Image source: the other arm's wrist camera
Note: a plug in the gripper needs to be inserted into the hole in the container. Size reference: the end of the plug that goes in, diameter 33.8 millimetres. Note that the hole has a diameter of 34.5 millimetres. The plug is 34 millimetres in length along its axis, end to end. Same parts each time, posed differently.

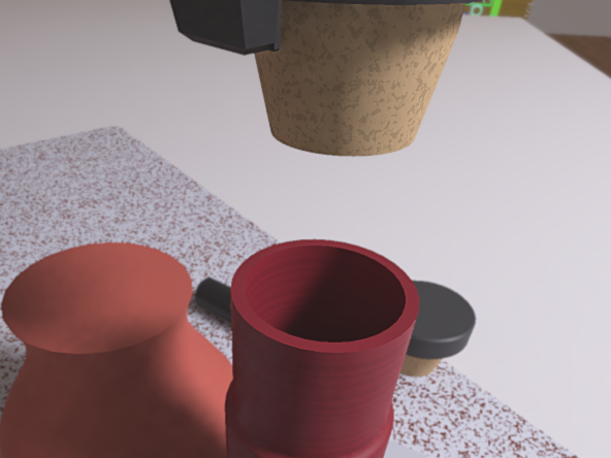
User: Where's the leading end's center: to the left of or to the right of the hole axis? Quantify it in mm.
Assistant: left, 0.6 mm
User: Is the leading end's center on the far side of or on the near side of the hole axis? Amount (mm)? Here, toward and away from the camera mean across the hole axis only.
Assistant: far side, 6.9 mm

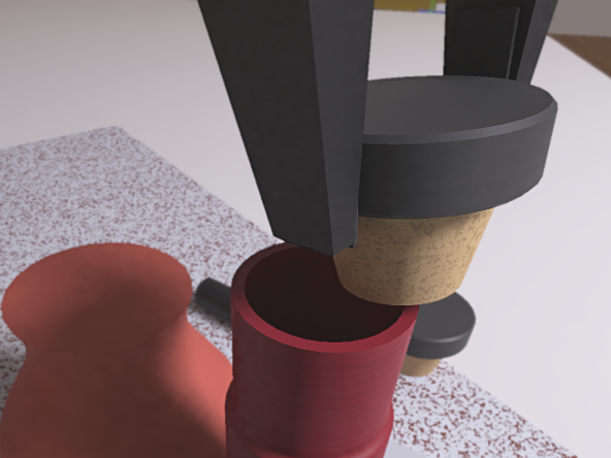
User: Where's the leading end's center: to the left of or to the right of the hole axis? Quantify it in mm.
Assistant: right, 15.1 mm
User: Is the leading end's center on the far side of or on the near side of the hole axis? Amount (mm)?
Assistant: far side, 6.5 mm

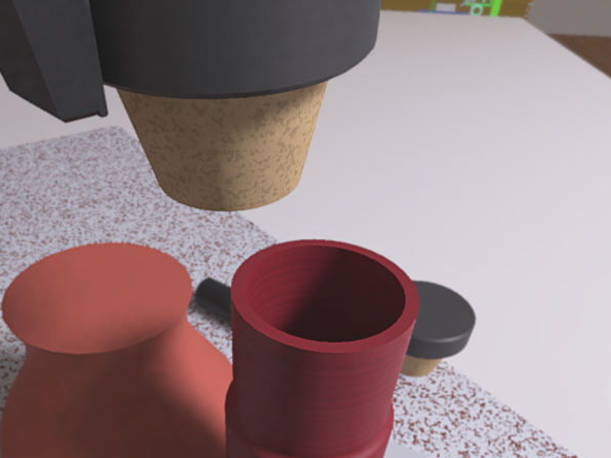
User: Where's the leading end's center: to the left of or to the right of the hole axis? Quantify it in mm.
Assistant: left, 20.0 mm
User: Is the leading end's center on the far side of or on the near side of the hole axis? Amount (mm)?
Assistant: far side, 1.2 mm

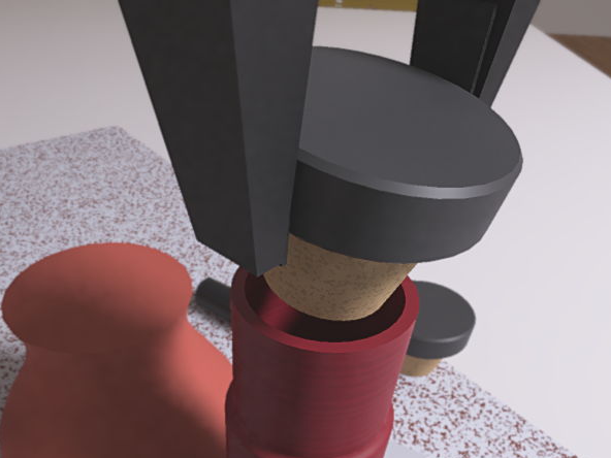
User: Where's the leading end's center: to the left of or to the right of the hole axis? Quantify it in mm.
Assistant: left, 0.2 mm
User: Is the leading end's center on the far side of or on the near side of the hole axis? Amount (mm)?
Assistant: near side, 2.2 mm

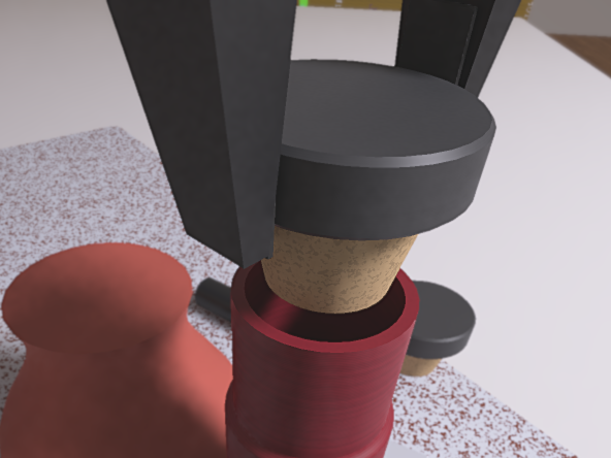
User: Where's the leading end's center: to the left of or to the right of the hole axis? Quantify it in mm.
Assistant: 0.0 mm
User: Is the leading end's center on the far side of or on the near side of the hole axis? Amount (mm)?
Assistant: 0.0 mm

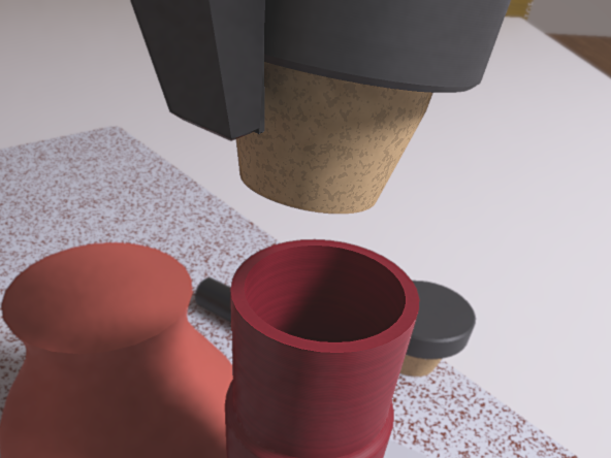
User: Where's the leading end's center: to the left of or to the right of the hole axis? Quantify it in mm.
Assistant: left, 5.5 mm
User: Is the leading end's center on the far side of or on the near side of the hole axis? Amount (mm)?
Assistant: far side, 2.1 mm

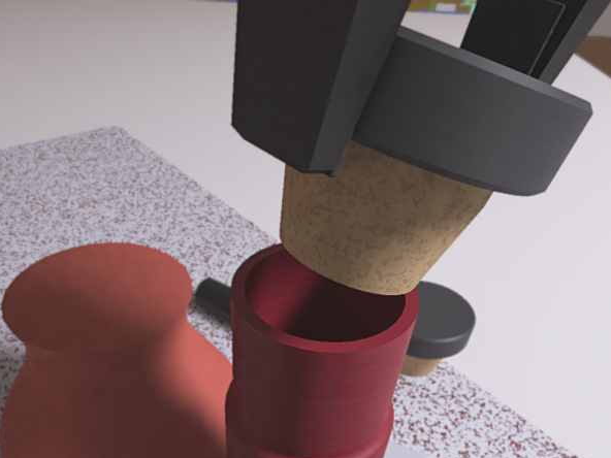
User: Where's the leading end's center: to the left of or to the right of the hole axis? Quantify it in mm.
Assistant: right, 3.5 mm
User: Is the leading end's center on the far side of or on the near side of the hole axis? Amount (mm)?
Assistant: near side, 10.0 mm

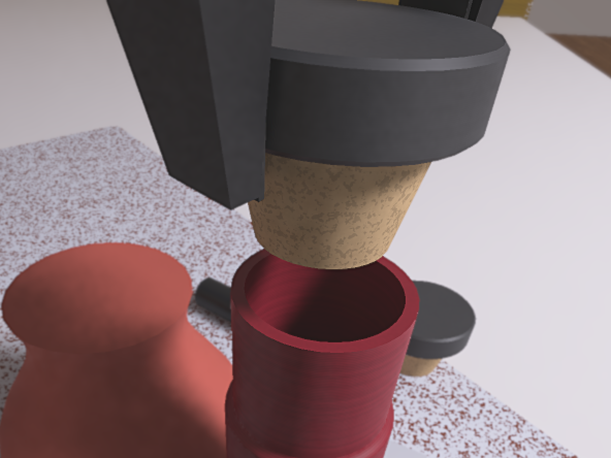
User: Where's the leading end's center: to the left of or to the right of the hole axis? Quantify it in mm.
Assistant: left, 2.0 mm
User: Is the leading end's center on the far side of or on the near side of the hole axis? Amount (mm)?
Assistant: near side, 2.4 mm
